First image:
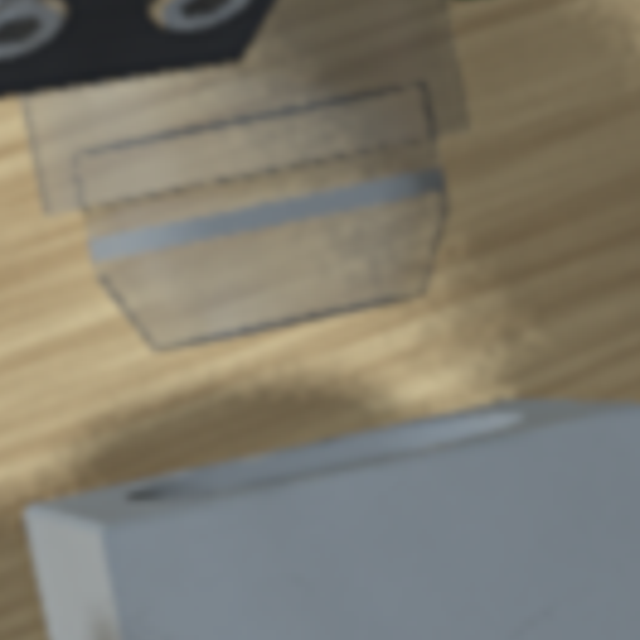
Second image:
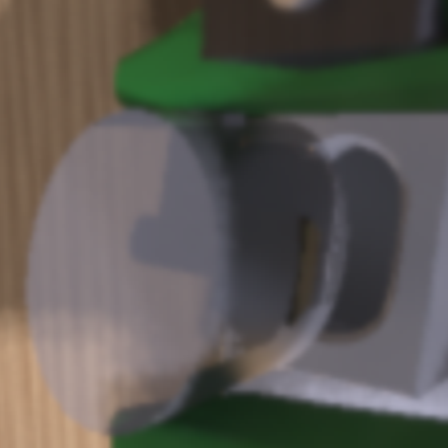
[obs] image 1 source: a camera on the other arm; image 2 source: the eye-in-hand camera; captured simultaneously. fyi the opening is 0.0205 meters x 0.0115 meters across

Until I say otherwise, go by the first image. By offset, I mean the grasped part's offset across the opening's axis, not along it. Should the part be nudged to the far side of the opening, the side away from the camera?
No
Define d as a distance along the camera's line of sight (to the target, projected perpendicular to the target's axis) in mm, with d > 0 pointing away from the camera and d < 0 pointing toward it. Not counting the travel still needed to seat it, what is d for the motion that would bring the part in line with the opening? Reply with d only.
-2.3
